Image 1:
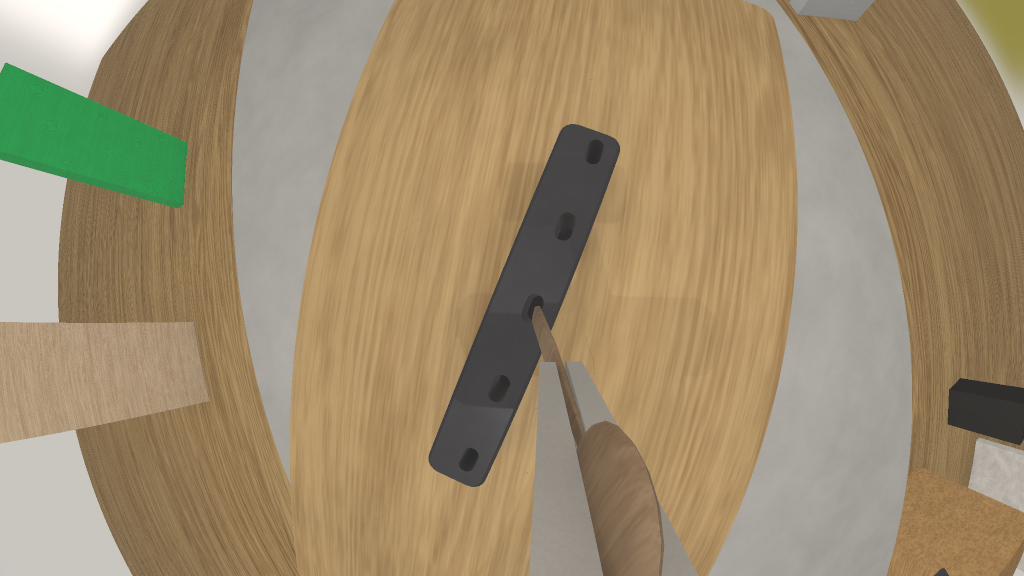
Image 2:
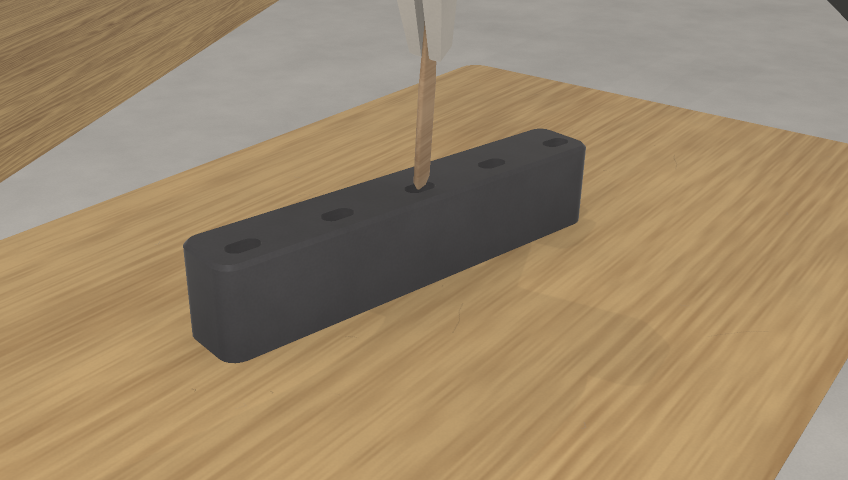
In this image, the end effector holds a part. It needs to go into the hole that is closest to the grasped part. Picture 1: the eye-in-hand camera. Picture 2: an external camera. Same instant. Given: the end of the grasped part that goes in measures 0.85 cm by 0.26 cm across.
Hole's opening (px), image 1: [532, 308]
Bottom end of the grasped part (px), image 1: [535, 312]
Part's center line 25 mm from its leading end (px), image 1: [542, 330]
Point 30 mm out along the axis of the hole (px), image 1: [526, 308]
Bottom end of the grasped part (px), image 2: [421, 185]
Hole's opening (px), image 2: [419, 187]
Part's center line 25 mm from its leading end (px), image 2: [424, 137]
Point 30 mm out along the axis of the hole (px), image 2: [421, 116]
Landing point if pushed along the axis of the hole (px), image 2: [421, 189]
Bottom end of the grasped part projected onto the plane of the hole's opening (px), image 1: [535, 312]

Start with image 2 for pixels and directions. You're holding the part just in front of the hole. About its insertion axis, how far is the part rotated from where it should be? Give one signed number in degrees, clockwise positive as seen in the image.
-9°

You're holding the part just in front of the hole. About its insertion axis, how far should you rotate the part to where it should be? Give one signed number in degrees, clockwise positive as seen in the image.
+9°

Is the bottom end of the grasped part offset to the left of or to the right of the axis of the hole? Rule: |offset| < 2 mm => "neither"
neither

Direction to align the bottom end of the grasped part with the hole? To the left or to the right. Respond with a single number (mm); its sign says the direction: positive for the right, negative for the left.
-0.5

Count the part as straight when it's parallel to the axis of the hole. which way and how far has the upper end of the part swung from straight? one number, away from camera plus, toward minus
-19°

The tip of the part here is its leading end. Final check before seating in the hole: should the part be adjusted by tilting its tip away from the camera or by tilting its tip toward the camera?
It should be adjusted by tilting its tip 19° toward the camera.

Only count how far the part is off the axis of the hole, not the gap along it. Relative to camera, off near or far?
Near

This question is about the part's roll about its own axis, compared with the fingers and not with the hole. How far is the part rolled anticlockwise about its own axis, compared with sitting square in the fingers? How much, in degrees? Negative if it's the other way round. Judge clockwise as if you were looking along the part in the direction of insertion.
-13
